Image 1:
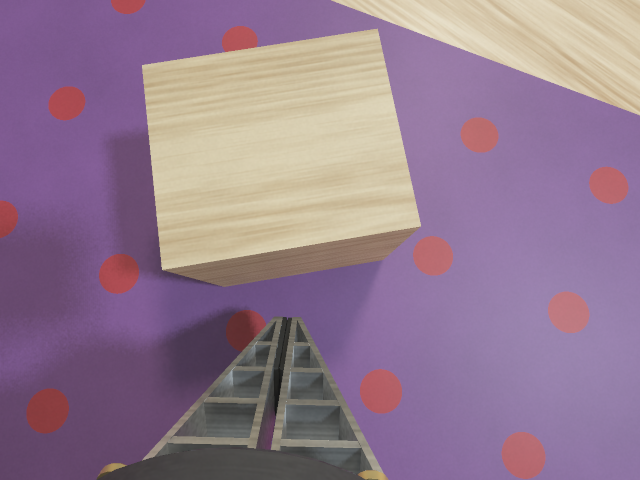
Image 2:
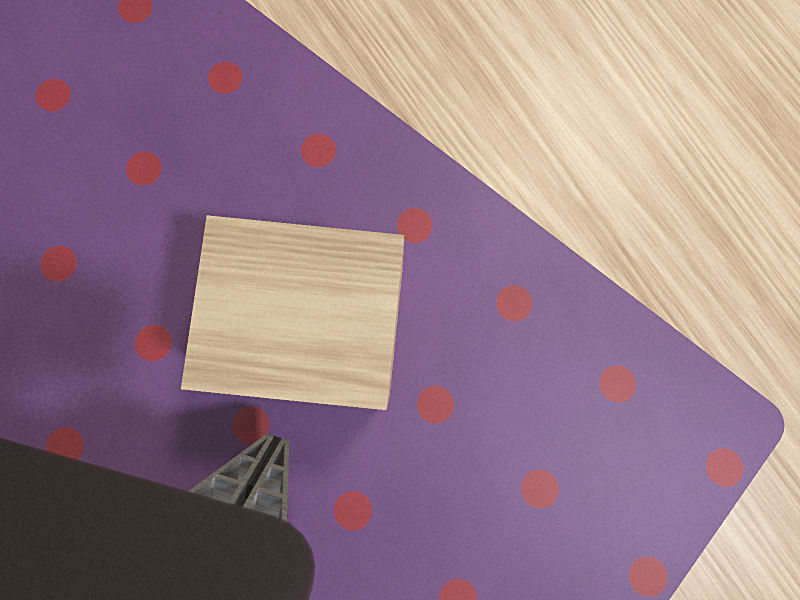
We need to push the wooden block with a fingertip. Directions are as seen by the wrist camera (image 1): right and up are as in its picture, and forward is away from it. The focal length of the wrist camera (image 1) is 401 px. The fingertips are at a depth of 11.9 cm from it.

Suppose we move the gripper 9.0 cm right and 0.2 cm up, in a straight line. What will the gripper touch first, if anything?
Nothing

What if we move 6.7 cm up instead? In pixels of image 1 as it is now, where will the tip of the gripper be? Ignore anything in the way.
(287, 112)

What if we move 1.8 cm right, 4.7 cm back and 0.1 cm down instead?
(370, 410)

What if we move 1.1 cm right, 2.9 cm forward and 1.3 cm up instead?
(324, 284)

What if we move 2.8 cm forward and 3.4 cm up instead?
(294, 227)

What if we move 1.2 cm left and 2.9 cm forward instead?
(262, 319)

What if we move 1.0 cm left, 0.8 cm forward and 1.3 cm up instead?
(257, 291)

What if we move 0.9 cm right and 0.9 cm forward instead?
(317, 331)
